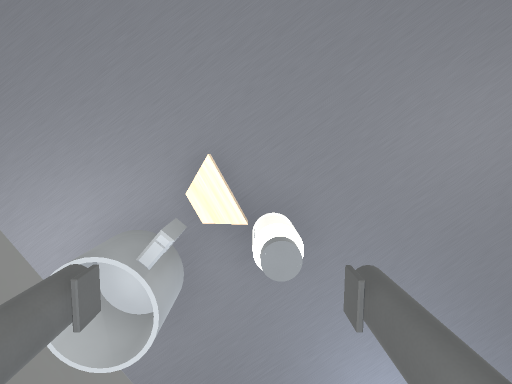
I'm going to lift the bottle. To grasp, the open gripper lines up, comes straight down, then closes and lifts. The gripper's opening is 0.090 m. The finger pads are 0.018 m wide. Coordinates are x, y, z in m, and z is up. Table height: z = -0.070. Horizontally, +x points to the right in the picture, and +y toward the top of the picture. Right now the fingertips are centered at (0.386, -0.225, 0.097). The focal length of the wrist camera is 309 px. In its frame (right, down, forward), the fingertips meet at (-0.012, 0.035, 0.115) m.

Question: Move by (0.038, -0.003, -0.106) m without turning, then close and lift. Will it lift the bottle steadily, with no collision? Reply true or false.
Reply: false

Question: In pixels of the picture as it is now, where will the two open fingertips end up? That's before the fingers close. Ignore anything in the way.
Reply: (227, 229) and (352, 230)

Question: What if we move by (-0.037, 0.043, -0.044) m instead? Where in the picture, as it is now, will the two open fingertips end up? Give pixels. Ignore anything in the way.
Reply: (63, 167) and (246, 169)

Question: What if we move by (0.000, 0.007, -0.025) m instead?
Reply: (126, 249) and (328, 250)

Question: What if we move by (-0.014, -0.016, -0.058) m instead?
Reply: (128, 271) and (288, 271)

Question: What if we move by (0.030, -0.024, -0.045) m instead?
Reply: (202, 296) and (373, 296)

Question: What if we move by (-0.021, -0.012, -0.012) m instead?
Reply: (66, 304) and (285, 305)

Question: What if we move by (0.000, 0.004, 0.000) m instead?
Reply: (100, 276) and (344, 276)

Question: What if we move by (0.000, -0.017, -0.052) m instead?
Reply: (149, 277) and (314, 278)
